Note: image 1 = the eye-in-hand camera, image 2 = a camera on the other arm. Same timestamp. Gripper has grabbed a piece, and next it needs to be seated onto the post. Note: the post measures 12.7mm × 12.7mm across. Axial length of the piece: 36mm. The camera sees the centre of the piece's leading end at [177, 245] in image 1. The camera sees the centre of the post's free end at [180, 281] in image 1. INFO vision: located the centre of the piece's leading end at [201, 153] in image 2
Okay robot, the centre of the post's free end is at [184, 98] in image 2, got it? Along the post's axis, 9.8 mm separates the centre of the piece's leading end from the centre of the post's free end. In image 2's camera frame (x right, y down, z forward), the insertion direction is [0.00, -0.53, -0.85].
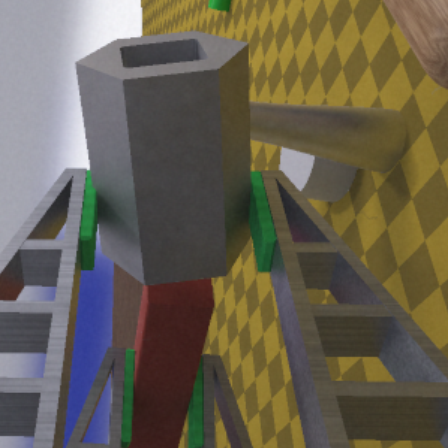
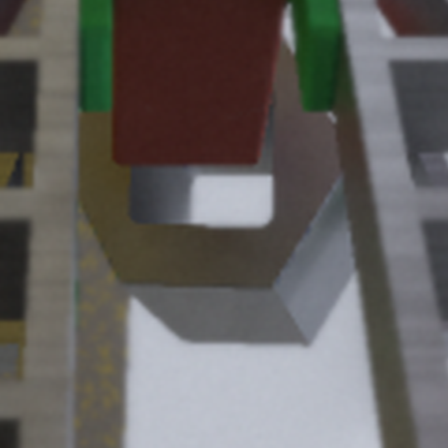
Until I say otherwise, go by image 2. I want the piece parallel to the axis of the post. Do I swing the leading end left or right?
Right
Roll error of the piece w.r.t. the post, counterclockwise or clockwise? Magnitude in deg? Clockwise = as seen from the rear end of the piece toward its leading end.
4 degrees counterclockwise
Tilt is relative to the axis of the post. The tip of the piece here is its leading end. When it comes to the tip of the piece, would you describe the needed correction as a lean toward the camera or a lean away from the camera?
Away
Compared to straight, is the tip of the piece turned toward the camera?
Yes
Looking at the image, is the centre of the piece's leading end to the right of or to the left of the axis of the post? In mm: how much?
2.0 mm right
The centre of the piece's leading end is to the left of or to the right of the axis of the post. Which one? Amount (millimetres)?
2.0 mm right
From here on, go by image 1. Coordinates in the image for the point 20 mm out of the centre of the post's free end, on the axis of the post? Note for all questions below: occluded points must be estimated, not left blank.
[196, 201]
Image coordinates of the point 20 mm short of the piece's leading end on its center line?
[169, 146]
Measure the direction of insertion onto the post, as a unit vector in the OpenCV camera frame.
[-0.10, 0.78, 0.62]
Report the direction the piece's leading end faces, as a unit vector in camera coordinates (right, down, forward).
[0.09, 0.88, 0.46]
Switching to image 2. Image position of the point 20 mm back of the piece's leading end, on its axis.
[230, 201]
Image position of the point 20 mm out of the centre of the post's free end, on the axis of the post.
[176, 192]
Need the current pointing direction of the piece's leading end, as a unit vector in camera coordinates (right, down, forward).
[-0.20, -0.35, -0.91]
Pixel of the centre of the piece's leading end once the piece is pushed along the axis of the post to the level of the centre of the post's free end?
[206, 105]
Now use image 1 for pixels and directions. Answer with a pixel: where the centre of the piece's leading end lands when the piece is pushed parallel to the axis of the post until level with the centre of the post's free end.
[170, 283]
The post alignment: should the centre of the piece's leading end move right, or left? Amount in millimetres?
1.8 mm right
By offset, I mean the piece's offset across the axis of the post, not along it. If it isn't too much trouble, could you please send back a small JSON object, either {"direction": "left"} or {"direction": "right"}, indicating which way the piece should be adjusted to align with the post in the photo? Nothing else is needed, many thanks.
{"direction": "right"}
